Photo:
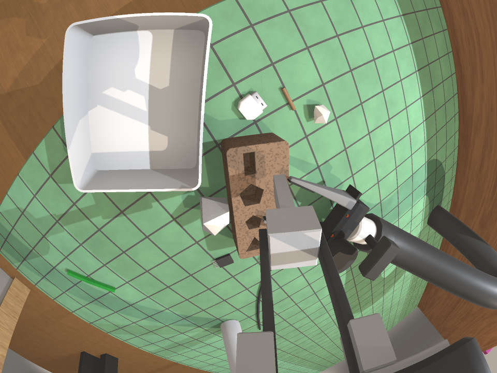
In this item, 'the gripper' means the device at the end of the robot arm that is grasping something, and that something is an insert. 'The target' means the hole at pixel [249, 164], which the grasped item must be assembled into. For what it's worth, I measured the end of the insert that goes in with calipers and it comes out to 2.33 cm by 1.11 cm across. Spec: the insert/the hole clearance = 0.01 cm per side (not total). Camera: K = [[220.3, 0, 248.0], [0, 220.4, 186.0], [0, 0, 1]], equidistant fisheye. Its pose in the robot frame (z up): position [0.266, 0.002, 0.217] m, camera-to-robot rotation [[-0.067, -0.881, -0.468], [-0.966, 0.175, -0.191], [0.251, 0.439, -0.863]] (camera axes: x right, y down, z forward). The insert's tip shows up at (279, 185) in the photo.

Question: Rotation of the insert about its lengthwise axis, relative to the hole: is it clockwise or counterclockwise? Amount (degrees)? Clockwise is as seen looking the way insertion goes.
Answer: Counterclockwise, 2 degrees
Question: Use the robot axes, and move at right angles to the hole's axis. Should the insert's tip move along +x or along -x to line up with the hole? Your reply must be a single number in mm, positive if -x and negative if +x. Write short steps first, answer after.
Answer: Move right ≈ -23.8 mm, along [-0.07, -1.00, 0.00]
Move down in the image ≈ -16.0 mm, along [-1.00, 0.07, 0.00]
x: -23.8 × -0.07 + -16.0 × -1.0 = 17.7 mm
So: -17.7
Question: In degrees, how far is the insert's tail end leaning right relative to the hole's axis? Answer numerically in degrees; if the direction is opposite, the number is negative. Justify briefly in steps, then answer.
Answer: Tip at (279, 185)
50 mm back along its center line: (286, 215)
If it were straight, that would be at (302, 213)
The difference has a component of 15.2 px left
At about 1.17 px/mm, that's 15.2 / 1.17 = 13.0 mm
Its tail end leans asin(13.0 / 50) = 15° that way, so its tip points right
So: -15
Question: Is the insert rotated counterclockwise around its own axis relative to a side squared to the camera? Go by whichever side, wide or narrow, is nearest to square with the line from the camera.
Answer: No
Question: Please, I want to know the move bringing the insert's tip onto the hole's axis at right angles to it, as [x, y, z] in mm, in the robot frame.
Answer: [17.7, 22.7, 0.0]
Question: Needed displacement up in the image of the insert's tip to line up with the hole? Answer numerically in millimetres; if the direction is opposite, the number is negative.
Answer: +16.0
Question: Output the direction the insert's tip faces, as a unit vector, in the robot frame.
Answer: [0.00, -0.26, -0.97]
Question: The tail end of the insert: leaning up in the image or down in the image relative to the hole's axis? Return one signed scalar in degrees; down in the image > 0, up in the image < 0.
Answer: +1
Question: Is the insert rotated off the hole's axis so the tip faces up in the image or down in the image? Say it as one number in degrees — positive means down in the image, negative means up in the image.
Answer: -1
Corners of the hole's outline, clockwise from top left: (243, 153), (254, 152), (255, 173), (244, 175)
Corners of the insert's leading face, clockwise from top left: (273, 175), (284, 174), (285, 195), (274, 196)
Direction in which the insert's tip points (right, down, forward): [0.01, -0.47, 0.88]
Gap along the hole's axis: 22.0 mm
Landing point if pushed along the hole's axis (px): (271, 176)
